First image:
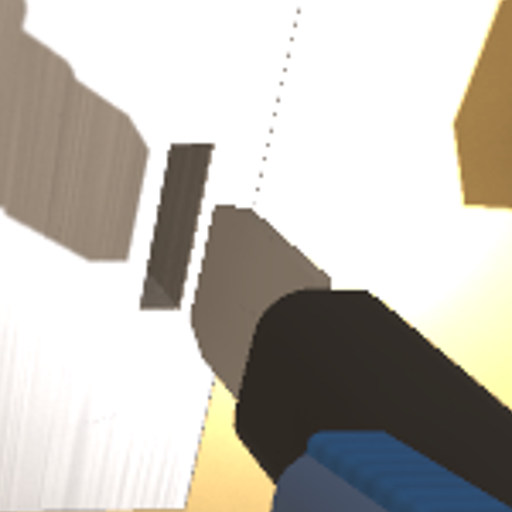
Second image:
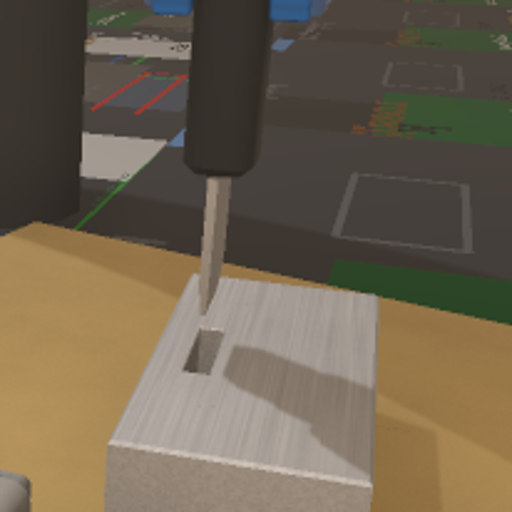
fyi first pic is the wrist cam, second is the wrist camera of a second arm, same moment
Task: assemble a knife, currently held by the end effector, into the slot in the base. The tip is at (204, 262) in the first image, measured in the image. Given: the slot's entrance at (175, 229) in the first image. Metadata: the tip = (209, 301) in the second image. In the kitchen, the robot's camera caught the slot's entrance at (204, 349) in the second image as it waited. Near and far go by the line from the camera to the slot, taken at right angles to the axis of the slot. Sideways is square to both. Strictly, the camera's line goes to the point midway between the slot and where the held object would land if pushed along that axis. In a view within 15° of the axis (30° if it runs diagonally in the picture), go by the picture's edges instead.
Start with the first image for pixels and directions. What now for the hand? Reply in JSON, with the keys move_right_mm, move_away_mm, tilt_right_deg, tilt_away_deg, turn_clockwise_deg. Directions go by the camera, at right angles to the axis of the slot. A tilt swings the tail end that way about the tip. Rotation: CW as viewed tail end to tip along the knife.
{"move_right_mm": 0.1, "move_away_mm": -0.1, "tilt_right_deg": 0, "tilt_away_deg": 1, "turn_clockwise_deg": -1}
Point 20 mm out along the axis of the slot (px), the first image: (227, 285)
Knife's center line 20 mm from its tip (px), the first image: (262, 324)
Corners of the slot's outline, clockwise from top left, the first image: (171, 145), (212, 144), (179, 308), (140, 309)
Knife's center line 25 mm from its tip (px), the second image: (218, 194)
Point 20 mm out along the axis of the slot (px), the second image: (211, 267)
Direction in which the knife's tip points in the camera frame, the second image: [-0.02, 0.92, 0.40]
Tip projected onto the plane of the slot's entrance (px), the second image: (204, 349)
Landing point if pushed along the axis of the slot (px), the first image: (175, 230)
